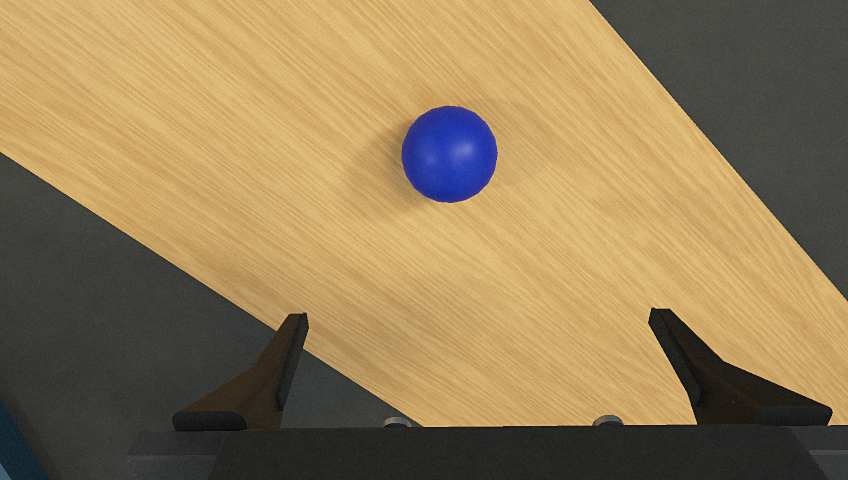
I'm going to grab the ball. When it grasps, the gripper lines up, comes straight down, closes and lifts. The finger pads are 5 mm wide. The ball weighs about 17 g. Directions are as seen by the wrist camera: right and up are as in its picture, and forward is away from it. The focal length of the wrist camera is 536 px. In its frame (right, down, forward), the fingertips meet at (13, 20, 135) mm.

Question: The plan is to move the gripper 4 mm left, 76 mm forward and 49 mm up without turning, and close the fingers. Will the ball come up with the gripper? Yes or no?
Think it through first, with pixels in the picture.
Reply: Open fingertips: (339, 168) and (557, 163)
Their height above the table: 21 mm
Way in: clear.
The fingers overlap it by 17 mm from their tips.
Width at the pads: 36 mm
Once gripped, the pads press on it about 15° from head-on.
Weight: about 17 g
Center of mass: (449, 155), 4 mm horizontally from the middle of where it's gripped
The pads can hold that.
Answer: Yes
